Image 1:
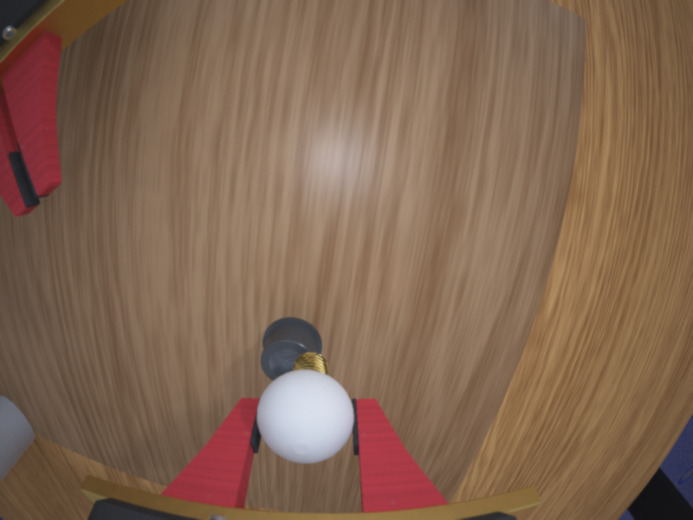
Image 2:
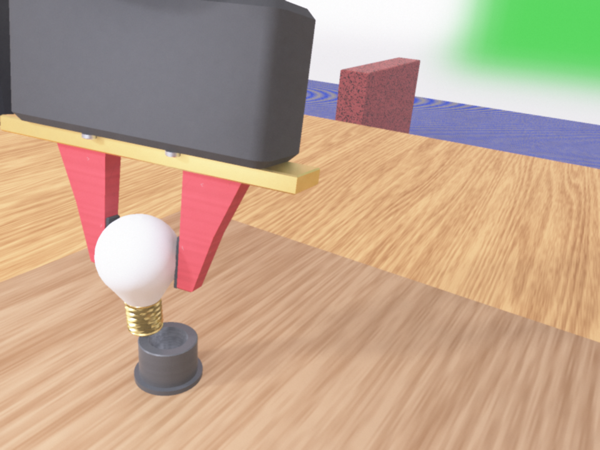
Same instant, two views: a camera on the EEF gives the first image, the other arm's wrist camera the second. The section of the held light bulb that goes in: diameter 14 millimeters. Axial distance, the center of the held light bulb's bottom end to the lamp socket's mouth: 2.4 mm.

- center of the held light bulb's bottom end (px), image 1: (311, 366)
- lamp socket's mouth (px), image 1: (287, 364)
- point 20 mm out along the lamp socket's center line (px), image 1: (280, 395)
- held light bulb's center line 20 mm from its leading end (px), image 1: (307, 395)
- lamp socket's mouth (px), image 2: (168, 337)
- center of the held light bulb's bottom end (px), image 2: (145, 326)
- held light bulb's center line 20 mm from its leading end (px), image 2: (141, 283)
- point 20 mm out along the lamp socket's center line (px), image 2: (167, 293)
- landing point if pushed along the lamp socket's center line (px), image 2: (145, 331)
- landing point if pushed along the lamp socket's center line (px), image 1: (311, 362)
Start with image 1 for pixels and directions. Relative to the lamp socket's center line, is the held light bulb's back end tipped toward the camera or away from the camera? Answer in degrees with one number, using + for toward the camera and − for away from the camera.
3.3
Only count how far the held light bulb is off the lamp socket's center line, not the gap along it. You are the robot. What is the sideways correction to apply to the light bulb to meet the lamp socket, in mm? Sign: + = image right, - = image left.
-9 mm
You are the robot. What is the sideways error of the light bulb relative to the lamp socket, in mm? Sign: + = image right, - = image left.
+9 mm
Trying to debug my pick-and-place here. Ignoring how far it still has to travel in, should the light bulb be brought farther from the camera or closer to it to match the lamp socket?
Farther
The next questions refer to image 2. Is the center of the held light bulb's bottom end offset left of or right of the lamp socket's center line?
left
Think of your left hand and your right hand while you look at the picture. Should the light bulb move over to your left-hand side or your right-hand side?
It should move over to the right-hand side.
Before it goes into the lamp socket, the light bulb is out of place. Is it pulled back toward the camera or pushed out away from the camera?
Pushed out
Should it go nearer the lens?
Yes
